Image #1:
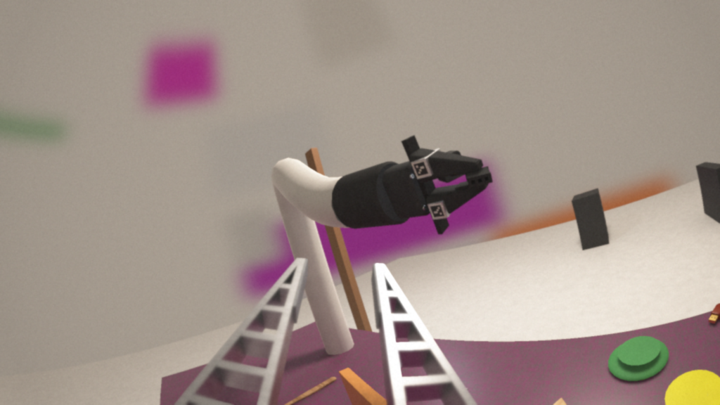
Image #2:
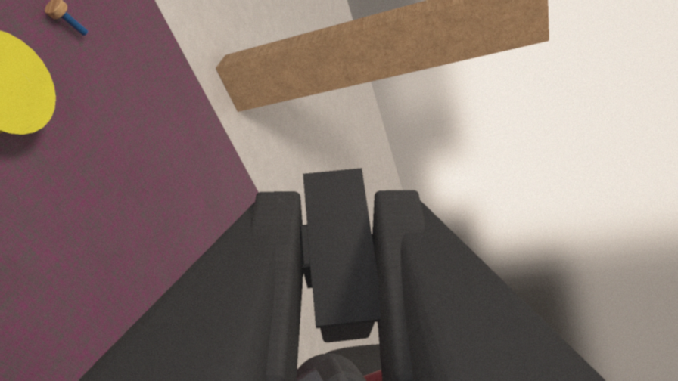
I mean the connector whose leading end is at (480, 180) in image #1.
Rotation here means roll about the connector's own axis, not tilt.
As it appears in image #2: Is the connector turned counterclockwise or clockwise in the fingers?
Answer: Counterclockwise
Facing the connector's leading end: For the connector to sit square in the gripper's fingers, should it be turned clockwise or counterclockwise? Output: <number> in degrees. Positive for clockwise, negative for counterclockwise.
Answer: -6
